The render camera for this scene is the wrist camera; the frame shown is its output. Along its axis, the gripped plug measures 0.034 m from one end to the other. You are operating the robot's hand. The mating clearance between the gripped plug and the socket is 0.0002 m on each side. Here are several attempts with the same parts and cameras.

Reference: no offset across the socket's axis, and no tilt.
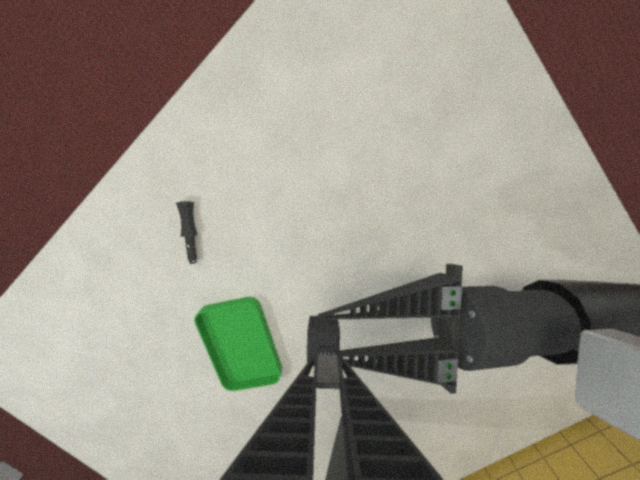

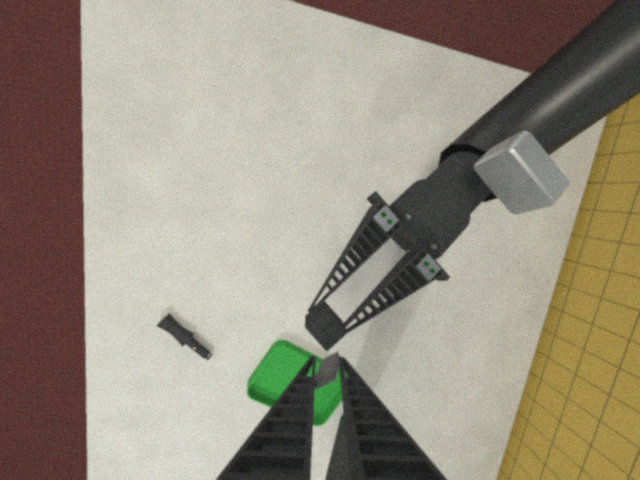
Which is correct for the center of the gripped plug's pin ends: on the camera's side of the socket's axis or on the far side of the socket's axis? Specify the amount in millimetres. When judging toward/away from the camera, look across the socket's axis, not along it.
Far side, 7.0 mm
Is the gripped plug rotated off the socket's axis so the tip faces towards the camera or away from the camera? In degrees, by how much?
Away, 5 degrees
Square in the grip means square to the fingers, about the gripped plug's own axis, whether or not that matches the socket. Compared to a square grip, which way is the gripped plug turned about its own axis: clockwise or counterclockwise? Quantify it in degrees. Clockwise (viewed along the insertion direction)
Counterclockwise, 32 degrees
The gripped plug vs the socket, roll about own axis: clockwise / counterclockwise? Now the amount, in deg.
Clockwise, 11 degrees
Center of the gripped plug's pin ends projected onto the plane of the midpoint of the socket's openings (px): (328, 336)
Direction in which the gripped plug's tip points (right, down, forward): [0.16, 0.03, 0.99]
